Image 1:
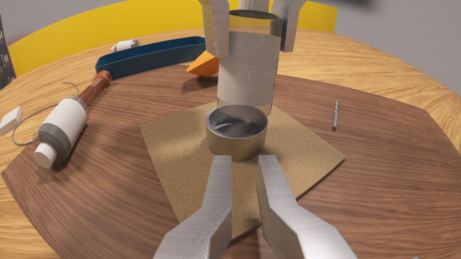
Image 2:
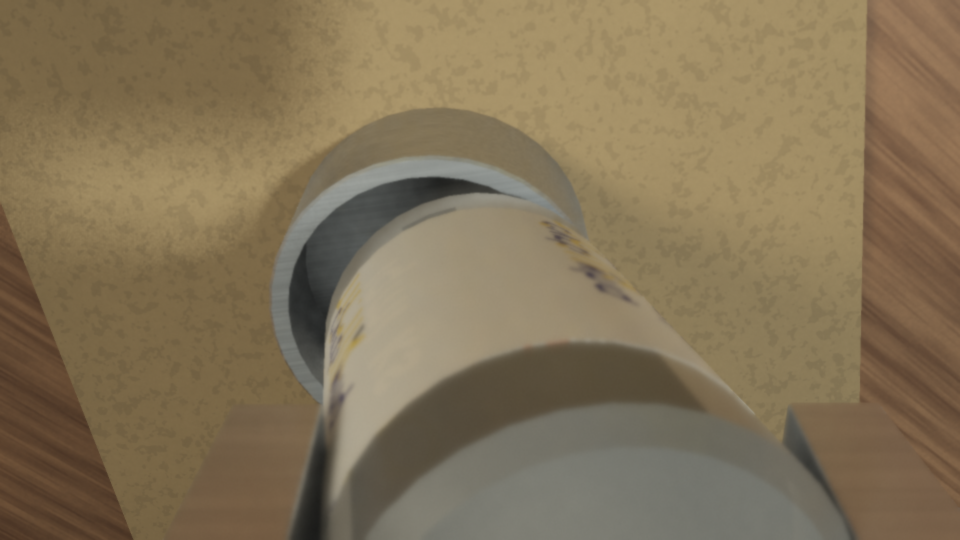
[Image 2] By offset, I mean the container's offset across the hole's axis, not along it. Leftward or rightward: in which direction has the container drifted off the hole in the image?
Rightward

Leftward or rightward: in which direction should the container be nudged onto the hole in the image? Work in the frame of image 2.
Leftward

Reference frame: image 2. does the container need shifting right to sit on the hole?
no

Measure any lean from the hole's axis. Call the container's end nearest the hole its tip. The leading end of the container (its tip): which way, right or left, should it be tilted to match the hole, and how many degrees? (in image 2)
Right, 8°

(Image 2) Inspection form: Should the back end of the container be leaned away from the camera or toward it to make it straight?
The back end should be leaned 10° away from the camera.

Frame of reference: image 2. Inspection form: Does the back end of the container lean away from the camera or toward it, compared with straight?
The back end leans 10° toward the camera.

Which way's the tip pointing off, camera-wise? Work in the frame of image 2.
Away from the camera.
